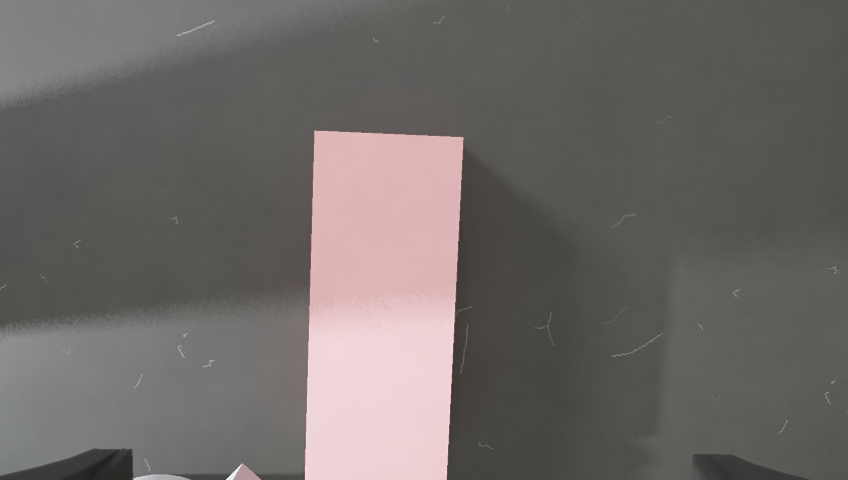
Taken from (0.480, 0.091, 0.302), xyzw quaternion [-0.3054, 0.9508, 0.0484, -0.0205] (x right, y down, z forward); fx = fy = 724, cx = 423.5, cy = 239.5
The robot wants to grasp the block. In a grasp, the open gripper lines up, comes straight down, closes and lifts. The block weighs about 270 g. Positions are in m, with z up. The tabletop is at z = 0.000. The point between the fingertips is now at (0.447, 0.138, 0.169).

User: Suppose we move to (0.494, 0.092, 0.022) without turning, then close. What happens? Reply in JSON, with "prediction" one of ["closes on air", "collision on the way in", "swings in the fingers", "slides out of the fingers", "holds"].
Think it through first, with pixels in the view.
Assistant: Open fingertips: (246, 143) and (523, 147)
Their height above the table: 0.022 m
Way in: clear.
The fingers overlap it by 0.023 m from their tips.
Width at the pads: 0.051 m
Once gripped, the pads press on it head-on.
Weight: about 270 g
Center of mass: (384, 302), 0.063 m horizontally from the middle of where it's gripped
The pads can hold that.
Answer: {"prediction": "holds"}

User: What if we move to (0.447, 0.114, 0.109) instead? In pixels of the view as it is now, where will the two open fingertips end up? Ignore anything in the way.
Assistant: (269, 304) and (660, 308)

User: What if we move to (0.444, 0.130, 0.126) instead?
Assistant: (228, 374) and (653, 378)

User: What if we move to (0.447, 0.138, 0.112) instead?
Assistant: (216, 377) and (611, 381)
